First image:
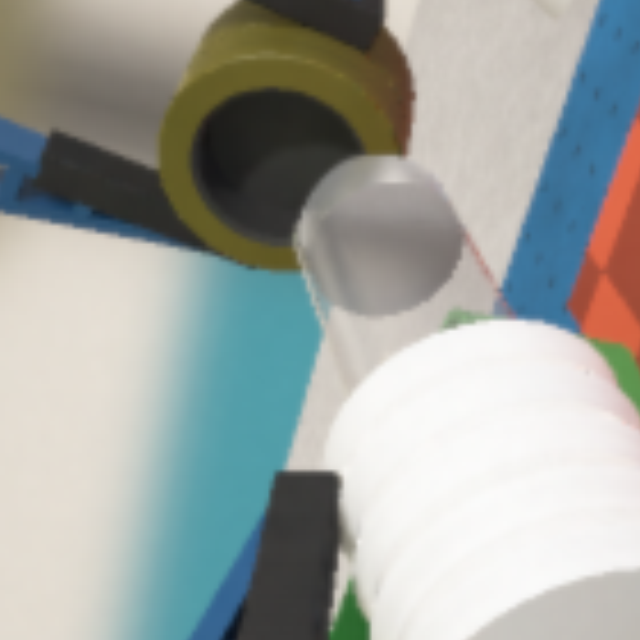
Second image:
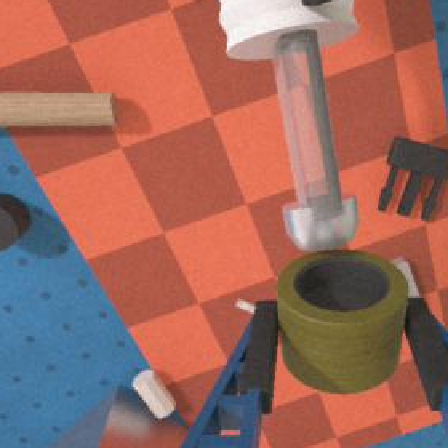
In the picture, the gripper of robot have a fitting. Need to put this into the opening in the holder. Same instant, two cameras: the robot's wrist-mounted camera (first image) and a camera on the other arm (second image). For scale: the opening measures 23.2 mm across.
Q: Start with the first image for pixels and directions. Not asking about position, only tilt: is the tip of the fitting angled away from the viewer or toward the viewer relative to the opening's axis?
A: away
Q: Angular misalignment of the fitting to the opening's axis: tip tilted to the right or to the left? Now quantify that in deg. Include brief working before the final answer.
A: Tip at [367, 206]
50 mm back along its center line: [473, 443]
If it were straight, that would be at [321, 455]
The difference has a component of 144.7 px to the right
At about 9.49 px/mm, that's 144.7 / 9.49 = 15.2 mm
Its tail end leans asin(15.2 / 50) = 18° that way, so its tip points to the left
Answer: 18° left
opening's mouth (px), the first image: [280, 171]
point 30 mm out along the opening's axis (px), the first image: [242, 296]
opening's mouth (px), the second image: [341, 281]
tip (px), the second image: [325, 242]
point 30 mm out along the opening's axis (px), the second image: [344, 171]
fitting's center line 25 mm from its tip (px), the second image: [310, 150]
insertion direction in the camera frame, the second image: [0.03, 0.83, 0.55]
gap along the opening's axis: 5.0 mm
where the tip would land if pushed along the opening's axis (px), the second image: [325, 257]
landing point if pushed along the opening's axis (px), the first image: [370, 187]
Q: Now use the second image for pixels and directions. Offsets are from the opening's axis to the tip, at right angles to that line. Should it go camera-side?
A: Yes.
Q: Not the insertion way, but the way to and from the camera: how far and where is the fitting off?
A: 11.9 mm too far from the camera
